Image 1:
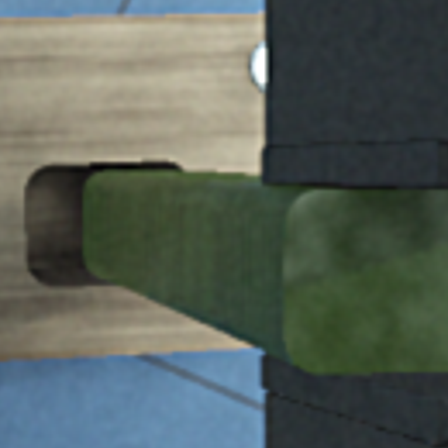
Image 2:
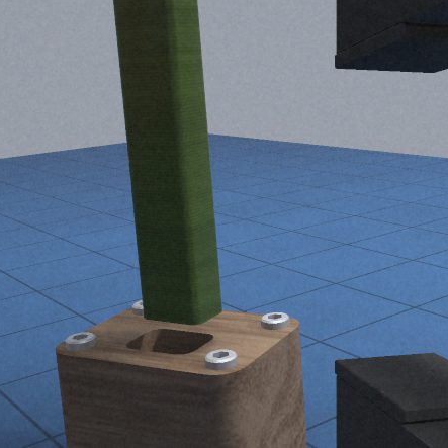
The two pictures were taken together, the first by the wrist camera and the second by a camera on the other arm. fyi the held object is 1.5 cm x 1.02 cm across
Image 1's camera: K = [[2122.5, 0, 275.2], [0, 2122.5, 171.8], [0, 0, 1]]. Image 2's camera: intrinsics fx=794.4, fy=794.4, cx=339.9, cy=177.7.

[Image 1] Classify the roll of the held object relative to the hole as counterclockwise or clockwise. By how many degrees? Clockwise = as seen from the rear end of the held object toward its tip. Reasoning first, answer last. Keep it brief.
Across its tip, its midline runs from (160, 276) to (160, 171)
Matched to the hole, that would run from (161, 276) to (158, 171)
So it's rolled about 2° clockwise
Answer: Clockwise, 2 degrees
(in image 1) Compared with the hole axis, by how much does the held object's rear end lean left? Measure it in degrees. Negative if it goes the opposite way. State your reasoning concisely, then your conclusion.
Tip at (160, 223)
50 mm back along its center line: (267, 247)
If it were straight, that would be at (267, 247)
The difference has a component of 0.0 px left
At about 13.21 px/mm, that's 0.0 / 13.21 = 0.0 mm
Its rear end leans asin(0.0 / 50) = 0° that way
Answer: 0
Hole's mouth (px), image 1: (110, 223)
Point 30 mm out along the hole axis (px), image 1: (158, 236)
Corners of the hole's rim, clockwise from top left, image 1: (22, 165), (192, 159), (196, 281), (26, 289)
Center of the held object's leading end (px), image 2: (183, 314)
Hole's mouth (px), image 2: (170, 341)
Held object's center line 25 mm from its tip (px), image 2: (173, 199)
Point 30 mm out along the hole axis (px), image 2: (157, 205)
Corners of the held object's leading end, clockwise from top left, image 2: (139, 318), (169, 303), (226, 309), (198, 326)
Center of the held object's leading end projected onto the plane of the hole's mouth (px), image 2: (185, 342)
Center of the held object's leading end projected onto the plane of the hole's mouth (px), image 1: (150, 221)
